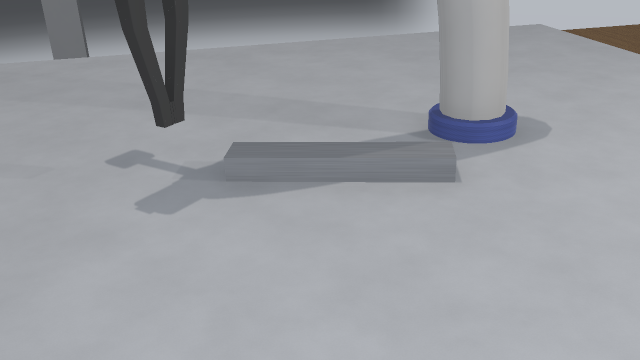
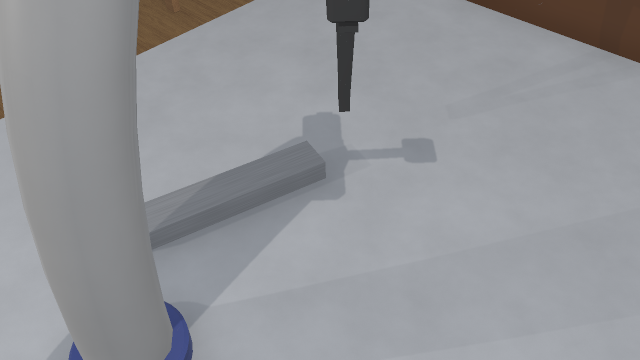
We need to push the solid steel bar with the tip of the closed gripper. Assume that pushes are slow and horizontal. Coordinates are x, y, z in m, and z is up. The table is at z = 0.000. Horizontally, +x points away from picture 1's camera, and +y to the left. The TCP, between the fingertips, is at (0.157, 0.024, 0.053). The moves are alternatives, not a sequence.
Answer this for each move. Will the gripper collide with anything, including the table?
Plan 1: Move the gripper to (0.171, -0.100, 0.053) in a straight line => No
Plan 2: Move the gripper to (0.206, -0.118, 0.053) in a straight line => No
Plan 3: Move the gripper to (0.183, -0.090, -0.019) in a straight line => Yes
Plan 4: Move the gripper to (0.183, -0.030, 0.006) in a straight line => Yes
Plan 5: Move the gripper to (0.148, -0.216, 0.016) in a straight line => Yes
